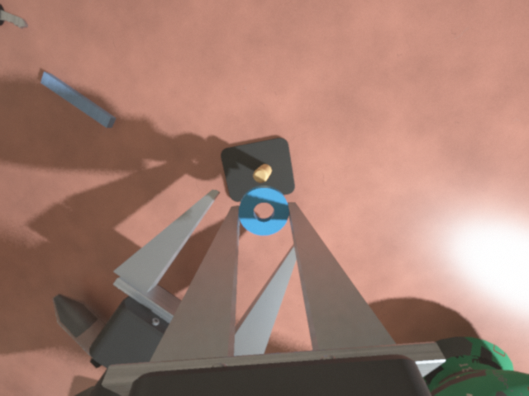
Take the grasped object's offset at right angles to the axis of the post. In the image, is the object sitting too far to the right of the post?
Yes

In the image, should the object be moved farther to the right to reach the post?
No

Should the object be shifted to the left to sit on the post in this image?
Yes

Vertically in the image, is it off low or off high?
Low

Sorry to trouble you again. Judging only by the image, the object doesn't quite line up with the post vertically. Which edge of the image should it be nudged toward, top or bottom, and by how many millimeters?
Top, 21 mm

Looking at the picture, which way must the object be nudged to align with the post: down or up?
Up

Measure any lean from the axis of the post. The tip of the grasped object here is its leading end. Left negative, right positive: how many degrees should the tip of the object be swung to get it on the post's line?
8°

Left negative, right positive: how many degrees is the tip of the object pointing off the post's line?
-8°
